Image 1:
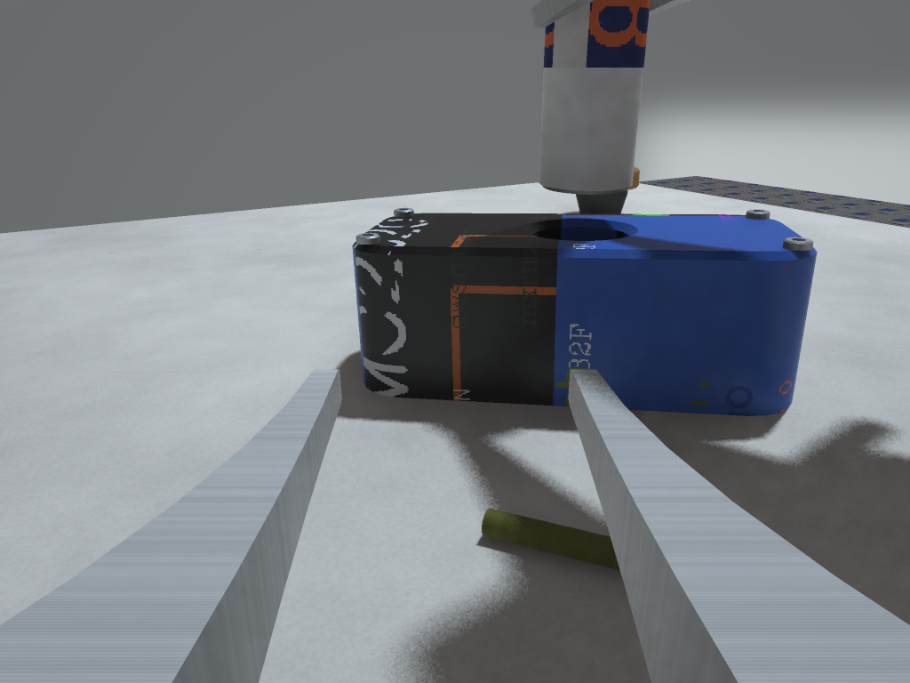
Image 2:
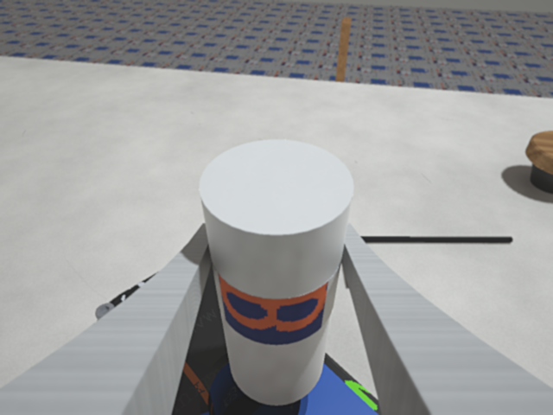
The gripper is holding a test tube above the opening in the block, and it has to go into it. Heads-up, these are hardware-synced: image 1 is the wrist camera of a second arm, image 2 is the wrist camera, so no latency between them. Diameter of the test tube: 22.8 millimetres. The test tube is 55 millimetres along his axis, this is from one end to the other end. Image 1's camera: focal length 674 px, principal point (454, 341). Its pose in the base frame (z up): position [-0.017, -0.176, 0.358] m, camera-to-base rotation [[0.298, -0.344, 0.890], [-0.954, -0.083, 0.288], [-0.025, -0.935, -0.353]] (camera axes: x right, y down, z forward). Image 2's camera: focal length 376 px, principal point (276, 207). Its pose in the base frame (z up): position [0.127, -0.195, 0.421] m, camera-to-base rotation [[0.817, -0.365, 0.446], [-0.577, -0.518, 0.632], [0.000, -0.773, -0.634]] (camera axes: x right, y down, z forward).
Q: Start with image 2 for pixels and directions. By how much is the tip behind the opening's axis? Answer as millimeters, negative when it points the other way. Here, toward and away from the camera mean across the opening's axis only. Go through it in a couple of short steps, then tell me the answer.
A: Image 2: tip at (276, 358), opening at (254, 393)
Image 1: tip at (584, 187), opening at (580, 228)
Let g be the gap along the axis, d the offset away from image 2's camera, and s the offset to the right in image 2
s ≈ 5.9 mm
In image 2 it looks 7.1 mm out along the axis: 0.42 g + 0.91 d - 0.06 s = 7.1
In image 1 it looks 10.3 mm out along the axis: 0.98 g + 0.12 d + 0.15 s = 10.3
Solving: g = 9.1 mm, d = 4.0 mm
So: 4.0

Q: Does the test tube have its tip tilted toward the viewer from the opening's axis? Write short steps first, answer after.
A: If it were straight, the test tube would be seen about 29° from end-on
It's seen about 27° from end-on
Its back end leans 29 - 27 = 2° toward the viewer, so its tip points away from the viewer
So: No

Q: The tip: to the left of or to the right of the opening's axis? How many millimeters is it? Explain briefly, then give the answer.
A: Tip at (276, 358), opening at (254, 393)
Gap along the axis ≈ 9.0 mm
Pushed straight in, it lands at (276, 376)
Its miss has a component of 22.9 px to the right
Scale that way ≈ 3.9 px/mm
Offset = 22.9 / 3.9 = 5.9 mm
So: 5.9 mm right
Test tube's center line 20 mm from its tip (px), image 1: (590, 101)
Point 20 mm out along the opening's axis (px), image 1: (584, 143)
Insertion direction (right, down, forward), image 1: [0.03, 0.94, 0.35]
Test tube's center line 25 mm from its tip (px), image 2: (276, 298)
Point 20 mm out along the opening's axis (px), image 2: (250, 351)
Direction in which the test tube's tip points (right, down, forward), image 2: [0.00, 0.75, 0.66]
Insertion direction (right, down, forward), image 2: [0.00, 0.77, 0.63]
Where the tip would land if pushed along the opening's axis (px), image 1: (582, 223)

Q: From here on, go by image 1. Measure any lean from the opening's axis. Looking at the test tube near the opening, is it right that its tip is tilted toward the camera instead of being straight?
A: No

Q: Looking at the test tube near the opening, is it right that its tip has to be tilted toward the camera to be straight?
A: Yes
